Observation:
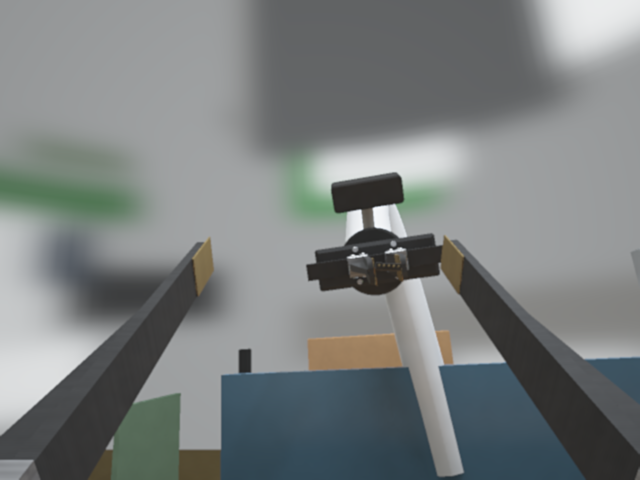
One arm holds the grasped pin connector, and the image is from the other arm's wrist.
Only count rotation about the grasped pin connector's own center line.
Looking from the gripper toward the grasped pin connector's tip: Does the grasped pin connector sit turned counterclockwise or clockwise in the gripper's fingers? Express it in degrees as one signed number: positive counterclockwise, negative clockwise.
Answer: +11

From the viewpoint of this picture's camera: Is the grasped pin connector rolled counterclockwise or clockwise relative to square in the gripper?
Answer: Clockwise

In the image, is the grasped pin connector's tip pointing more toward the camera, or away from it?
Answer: Toward
